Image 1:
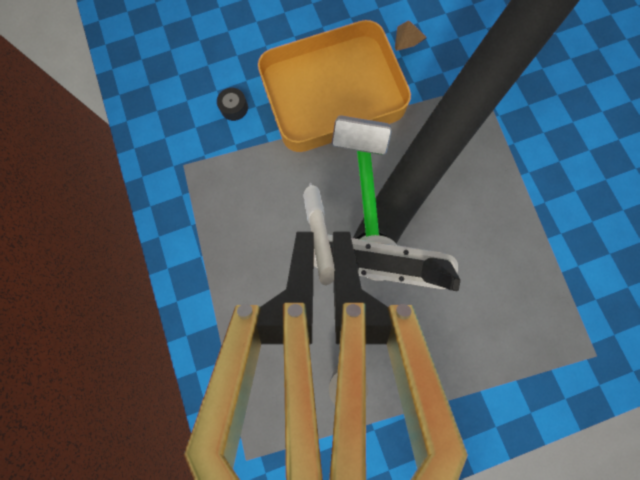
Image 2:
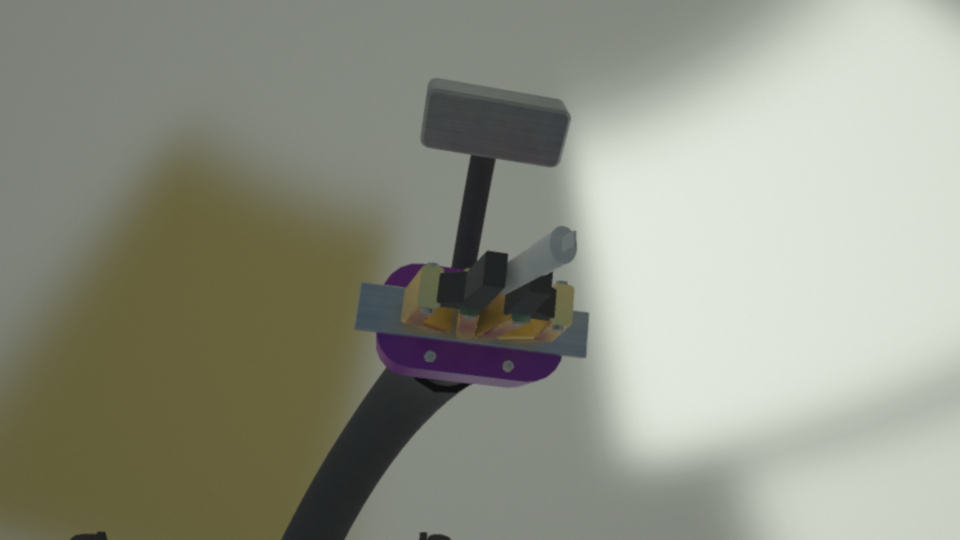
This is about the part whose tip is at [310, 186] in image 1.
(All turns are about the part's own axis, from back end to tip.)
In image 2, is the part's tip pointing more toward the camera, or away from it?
toward
